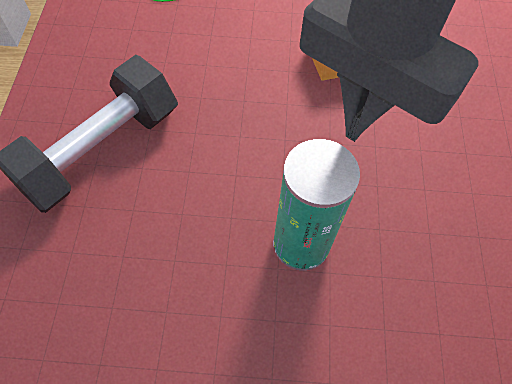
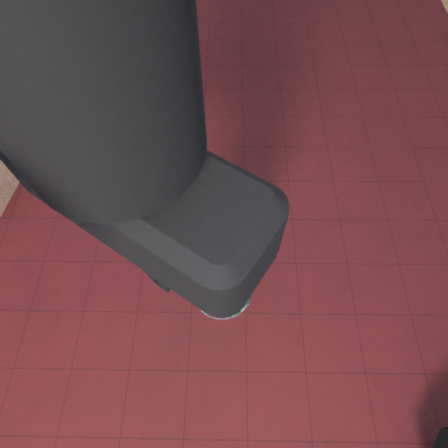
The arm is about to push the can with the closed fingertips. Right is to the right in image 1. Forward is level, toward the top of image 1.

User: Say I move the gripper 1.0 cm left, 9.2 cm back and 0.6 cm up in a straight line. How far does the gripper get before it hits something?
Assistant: About 1.5 cm
